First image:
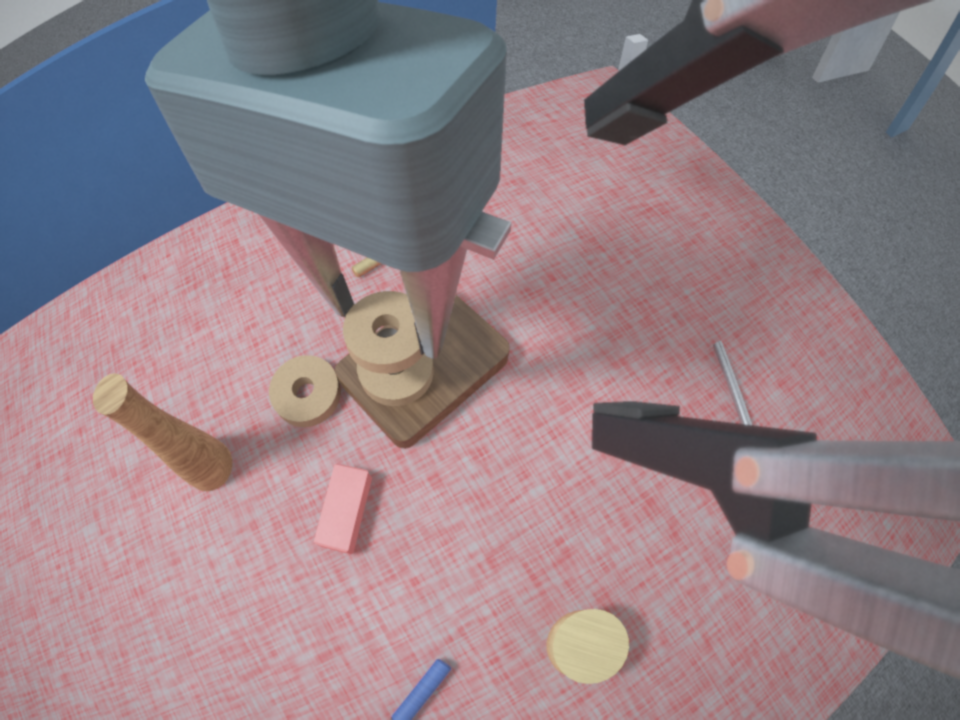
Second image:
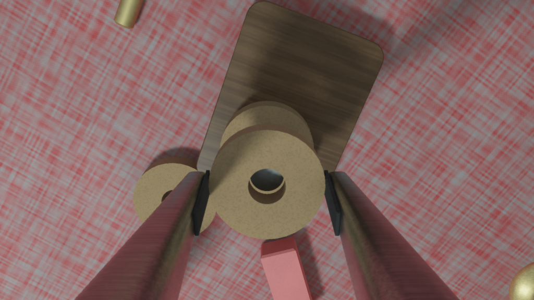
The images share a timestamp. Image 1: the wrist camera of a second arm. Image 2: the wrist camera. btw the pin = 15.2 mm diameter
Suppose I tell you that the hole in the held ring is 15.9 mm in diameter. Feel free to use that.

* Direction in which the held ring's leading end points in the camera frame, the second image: [0.00, -0.28, 0.96]
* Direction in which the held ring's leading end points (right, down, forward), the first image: [-0.04, 0.49, 0.87]
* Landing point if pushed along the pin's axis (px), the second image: (267, 175)
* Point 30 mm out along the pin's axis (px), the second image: (266, 205)
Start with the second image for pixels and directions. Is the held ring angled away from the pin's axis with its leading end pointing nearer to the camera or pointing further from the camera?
Further
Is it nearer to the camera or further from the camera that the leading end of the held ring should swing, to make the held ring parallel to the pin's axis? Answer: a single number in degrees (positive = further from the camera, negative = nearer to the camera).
-2.7
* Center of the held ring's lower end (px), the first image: (387, 336)
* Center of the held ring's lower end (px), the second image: (267, 177)
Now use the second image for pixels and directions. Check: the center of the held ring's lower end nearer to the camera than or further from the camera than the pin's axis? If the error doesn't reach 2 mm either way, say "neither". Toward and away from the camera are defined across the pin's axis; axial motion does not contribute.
neither
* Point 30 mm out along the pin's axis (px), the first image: (381, 311)
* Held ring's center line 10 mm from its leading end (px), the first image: (385, 327)
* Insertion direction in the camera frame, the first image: [-0.02, 0.45, 0.89]
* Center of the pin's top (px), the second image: (266, 175)
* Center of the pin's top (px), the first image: (387, 339)
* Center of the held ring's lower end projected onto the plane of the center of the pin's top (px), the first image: (388, 338)
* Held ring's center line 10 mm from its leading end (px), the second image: (266, 185)
